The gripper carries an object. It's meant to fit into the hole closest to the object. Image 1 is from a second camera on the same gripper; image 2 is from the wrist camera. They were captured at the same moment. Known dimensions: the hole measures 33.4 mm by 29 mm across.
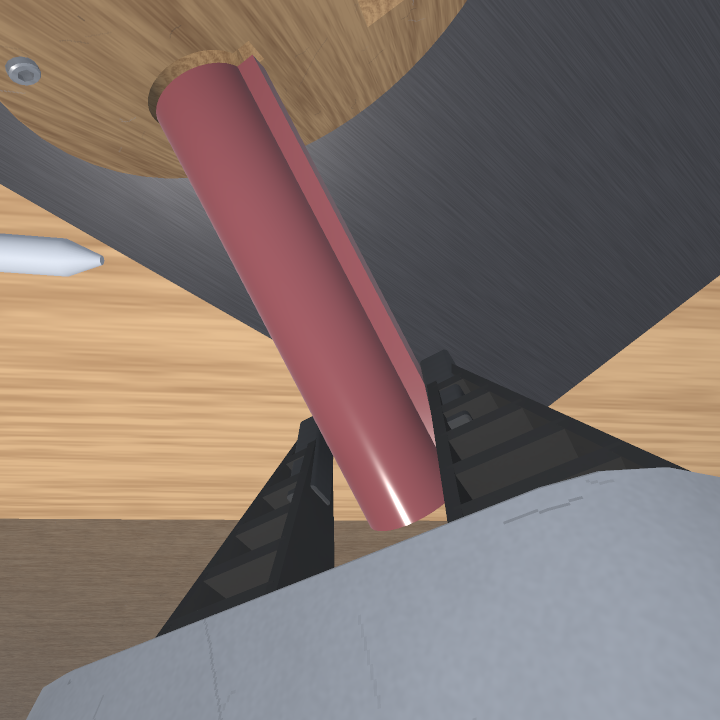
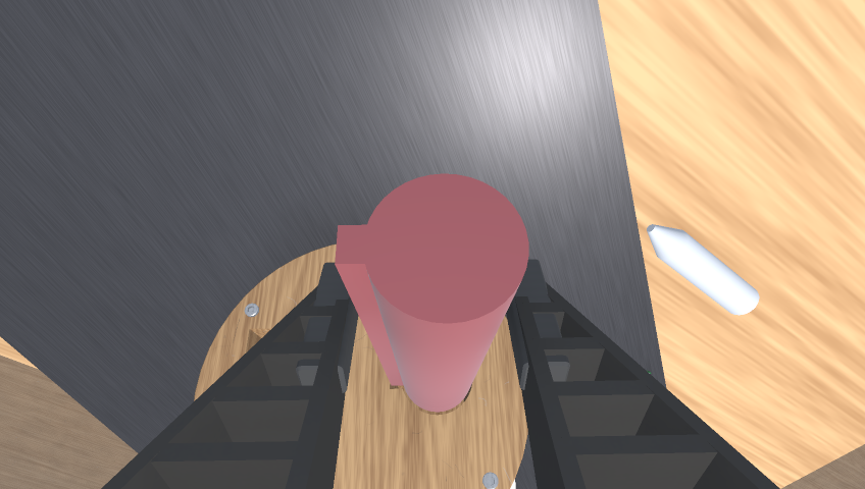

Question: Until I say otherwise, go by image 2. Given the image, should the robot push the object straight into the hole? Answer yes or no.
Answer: Yes. It's lined up and straight, so guide it straight in.
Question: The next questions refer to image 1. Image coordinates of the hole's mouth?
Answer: (201, 94)
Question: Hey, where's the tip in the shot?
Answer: (206, 103)
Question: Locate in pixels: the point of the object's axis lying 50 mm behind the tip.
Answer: (291, 266)
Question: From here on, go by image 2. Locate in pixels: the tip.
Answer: (436, 375)
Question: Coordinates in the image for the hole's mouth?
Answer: (436, 377)
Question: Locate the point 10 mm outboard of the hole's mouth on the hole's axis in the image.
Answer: (437, 372)
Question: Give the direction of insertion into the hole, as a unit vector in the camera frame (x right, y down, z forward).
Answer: [0.00, 0.43, 0.90]
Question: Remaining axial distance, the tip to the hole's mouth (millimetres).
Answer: 2.8 mm
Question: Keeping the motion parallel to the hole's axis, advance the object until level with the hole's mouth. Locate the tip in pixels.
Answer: (436, 377)
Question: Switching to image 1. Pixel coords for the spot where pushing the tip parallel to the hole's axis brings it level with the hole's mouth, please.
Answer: (201, 93)
